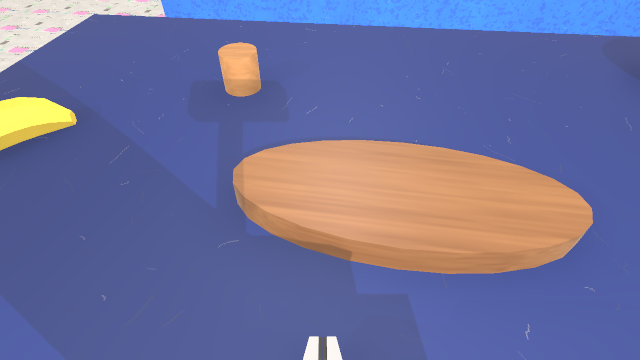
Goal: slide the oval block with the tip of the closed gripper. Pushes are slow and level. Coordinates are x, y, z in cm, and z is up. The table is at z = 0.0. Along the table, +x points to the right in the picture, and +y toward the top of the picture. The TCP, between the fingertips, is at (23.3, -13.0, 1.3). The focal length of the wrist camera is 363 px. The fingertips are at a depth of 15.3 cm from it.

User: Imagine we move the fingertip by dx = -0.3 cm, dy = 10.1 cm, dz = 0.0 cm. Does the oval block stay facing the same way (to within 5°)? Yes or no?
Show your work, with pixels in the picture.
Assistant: The push goes from (322, 359) to (317, 189).
In the picture, it goes mostly up.
The center of mass is at (399, 198). Projected to the push's height, it's at (400, 194).
The push's line passes left of the center of mass.
Pushing up, left of the center of mass, turns it clockwise.
Answer: No

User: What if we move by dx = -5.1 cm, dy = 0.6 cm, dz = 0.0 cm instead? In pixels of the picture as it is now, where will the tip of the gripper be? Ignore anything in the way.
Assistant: (205, 344)
